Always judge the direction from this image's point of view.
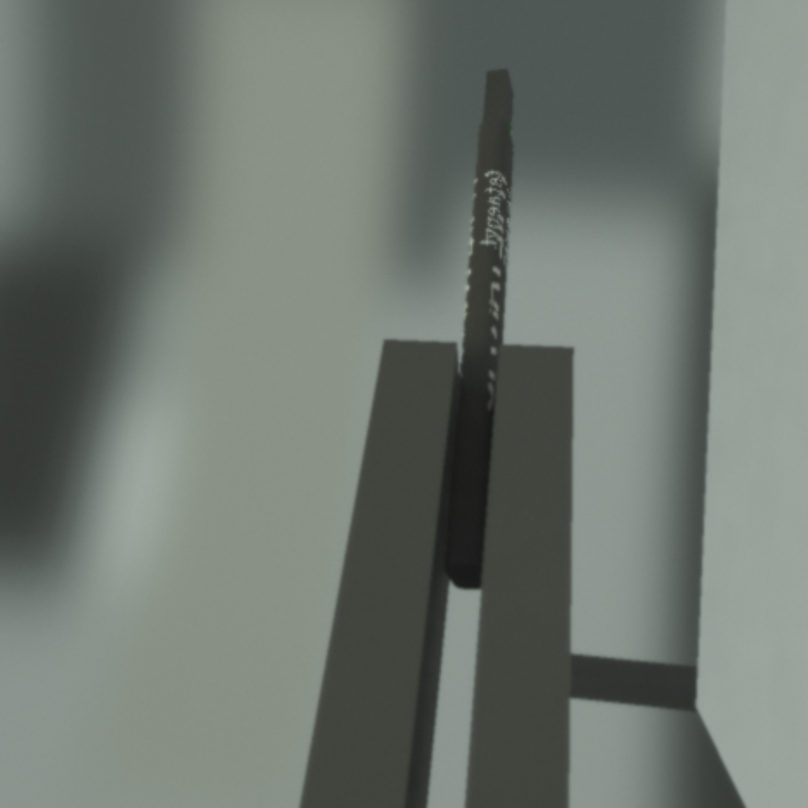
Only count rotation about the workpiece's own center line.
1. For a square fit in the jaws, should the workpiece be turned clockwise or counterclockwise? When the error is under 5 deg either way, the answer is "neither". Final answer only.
clockwise
